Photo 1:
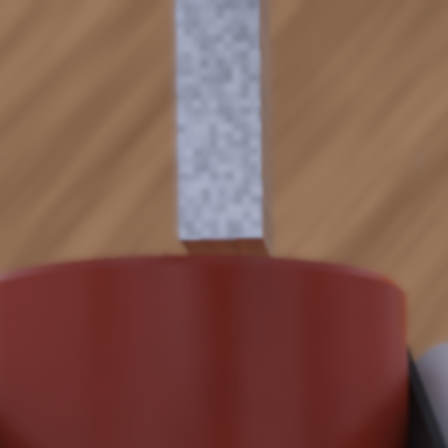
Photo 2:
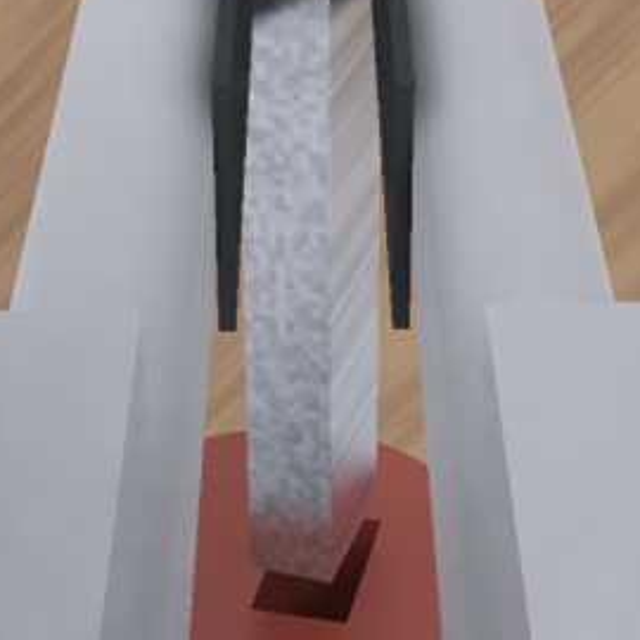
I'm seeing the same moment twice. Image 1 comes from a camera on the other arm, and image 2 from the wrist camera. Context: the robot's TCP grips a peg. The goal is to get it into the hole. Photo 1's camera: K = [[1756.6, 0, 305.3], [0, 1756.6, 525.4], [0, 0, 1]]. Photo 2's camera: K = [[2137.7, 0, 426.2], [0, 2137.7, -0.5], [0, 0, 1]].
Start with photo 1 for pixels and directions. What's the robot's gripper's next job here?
Turn the peg 5° anticlockwise, as seen from its tail end. Then slide it straight in.
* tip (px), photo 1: (228, 251)
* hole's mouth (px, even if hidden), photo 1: (232, 288)
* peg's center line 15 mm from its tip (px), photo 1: (225, 42)
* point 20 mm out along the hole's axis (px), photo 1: (228, 9)
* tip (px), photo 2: (315, 527)
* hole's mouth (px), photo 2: (317, 563)
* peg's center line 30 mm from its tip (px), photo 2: (312, 145)
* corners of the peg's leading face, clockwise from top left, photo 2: (299, 476), (376, 491), (331, 582), (250, 565)
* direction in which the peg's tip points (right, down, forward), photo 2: [-0.02, 0.91, 0.42]
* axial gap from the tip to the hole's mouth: 2.7 mm
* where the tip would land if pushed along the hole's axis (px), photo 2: (315, 559)
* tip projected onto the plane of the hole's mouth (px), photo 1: (228, 289)
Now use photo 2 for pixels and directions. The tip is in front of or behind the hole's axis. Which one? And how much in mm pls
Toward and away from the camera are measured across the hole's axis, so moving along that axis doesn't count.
behind, 0.4 mm
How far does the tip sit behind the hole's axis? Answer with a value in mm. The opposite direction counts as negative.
+0.4
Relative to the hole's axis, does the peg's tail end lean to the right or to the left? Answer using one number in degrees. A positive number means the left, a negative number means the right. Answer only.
0
